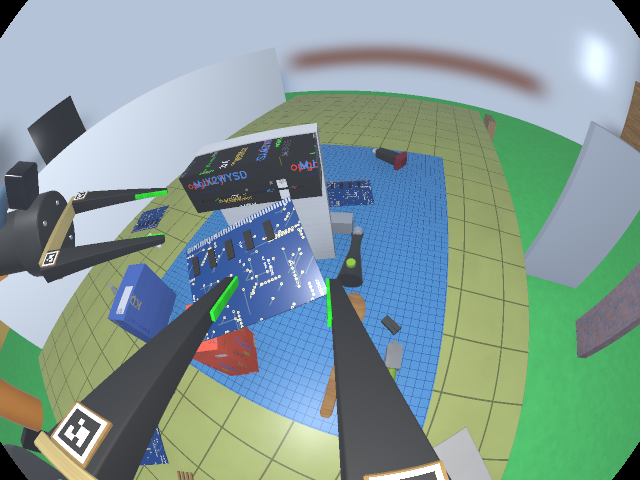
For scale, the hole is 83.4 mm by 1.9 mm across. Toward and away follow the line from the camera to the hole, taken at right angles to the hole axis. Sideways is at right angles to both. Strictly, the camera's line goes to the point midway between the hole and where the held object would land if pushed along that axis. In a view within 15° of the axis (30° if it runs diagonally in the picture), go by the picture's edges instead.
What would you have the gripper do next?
Tilt the grasped object's rear end 25° to the left and 3° nearer to the camera, pivoting on its leading end. Turn it 8° clockwise, as seen from its rear end. Move the grasped object 2.5 mm to the right and 2.9 mm nearer to the camera. Then slide it straight in.

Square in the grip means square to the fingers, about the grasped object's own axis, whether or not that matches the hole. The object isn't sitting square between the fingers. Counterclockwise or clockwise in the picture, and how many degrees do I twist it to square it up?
Clockwise, 13°

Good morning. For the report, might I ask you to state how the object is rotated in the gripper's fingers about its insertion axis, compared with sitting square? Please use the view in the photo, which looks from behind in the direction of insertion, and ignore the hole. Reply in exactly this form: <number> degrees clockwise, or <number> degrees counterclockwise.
13 degrees counterclockwise

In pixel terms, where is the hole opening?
[248, 193]

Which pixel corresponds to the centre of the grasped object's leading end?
[233, 224]

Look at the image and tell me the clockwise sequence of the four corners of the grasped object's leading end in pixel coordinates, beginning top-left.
[187, 248], [287, 197], [287, 198], [189, 249]

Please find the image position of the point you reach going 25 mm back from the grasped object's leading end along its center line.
[240, 258]

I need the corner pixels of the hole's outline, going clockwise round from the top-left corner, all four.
[203, 200], [301, 185], [301, 187], [204, 202]

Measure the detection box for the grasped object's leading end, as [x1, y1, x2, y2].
[187, 197, 287, 249]

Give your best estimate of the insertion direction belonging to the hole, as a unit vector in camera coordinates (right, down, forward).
[0.00, -0.75, 0.67]

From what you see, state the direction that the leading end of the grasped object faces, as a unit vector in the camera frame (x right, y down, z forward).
[-0.36, -0.83, 0.42]

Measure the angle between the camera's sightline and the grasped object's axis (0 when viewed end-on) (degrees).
55

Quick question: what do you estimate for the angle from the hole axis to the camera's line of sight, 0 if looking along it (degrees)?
40

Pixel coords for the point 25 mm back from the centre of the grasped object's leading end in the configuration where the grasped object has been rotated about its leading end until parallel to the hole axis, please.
[223, 255]

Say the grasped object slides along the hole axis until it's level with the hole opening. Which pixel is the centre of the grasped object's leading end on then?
[244, 195]

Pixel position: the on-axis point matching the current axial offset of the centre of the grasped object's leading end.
[238, 223]
